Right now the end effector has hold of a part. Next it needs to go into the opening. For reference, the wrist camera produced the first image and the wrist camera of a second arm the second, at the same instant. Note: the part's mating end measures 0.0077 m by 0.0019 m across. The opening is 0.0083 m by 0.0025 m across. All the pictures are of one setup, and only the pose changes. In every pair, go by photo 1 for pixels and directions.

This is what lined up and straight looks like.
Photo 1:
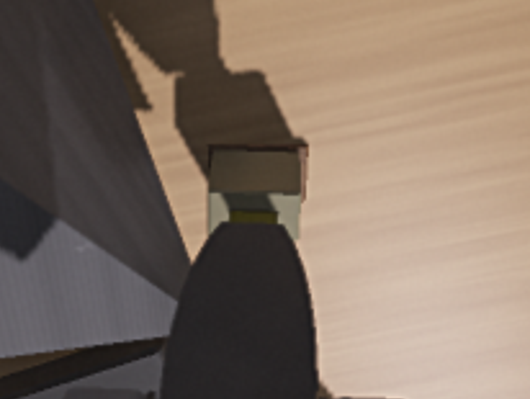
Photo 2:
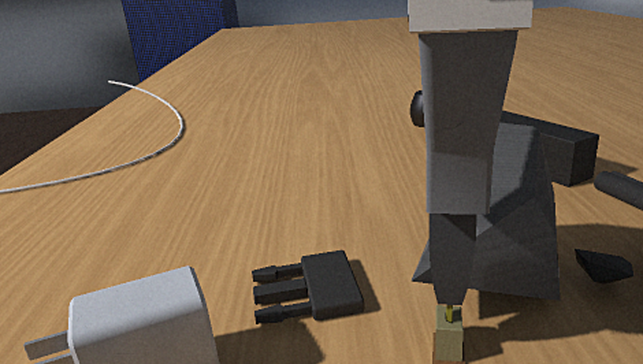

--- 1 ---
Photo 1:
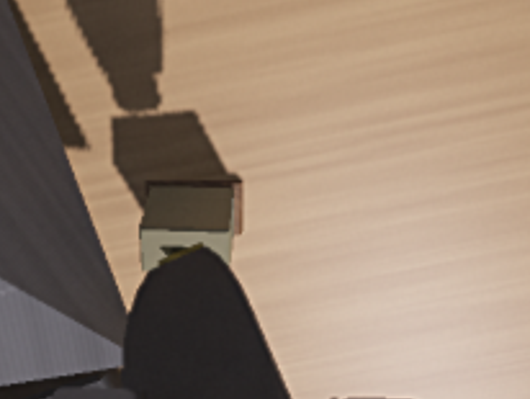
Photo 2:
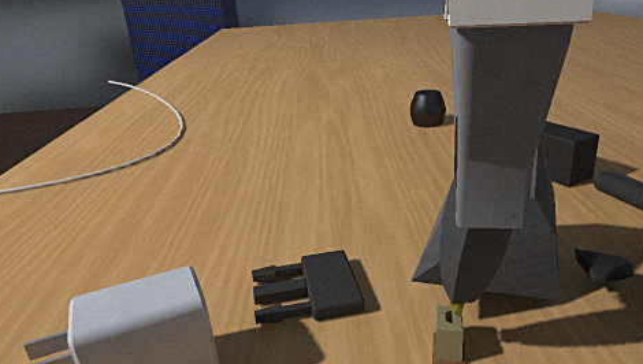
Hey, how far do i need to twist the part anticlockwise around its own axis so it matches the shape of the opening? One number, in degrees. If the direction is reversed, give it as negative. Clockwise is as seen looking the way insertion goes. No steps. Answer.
-21
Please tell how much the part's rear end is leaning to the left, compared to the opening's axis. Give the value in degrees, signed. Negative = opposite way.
-11
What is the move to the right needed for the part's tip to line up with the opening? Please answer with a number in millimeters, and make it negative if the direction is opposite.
0.3

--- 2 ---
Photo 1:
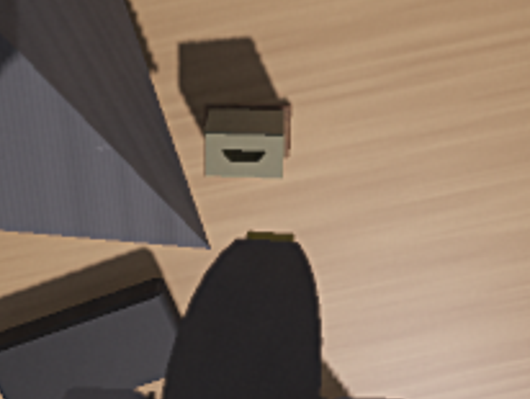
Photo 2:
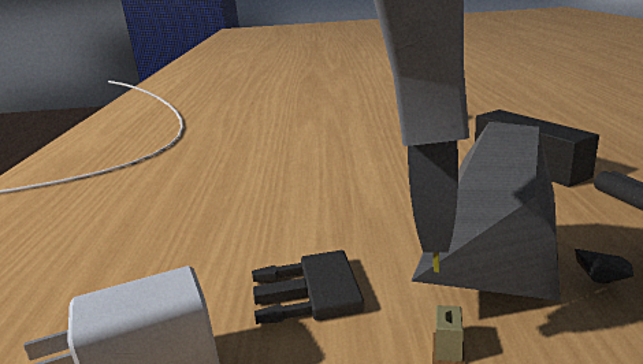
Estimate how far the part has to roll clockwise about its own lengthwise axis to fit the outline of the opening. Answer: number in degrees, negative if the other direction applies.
0
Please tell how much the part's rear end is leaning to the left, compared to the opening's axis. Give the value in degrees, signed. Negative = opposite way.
3
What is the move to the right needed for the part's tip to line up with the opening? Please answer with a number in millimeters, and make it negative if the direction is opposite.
-5.7

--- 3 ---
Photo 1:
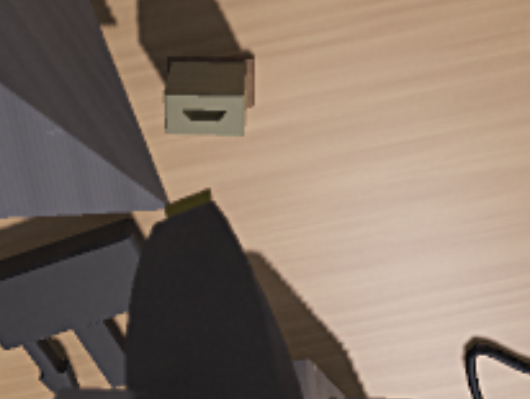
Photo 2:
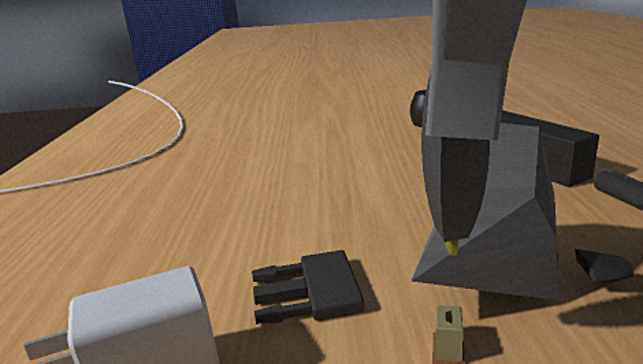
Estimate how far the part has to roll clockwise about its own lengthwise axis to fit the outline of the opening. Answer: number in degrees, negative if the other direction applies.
20
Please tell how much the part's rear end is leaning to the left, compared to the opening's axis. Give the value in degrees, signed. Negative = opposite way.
-11
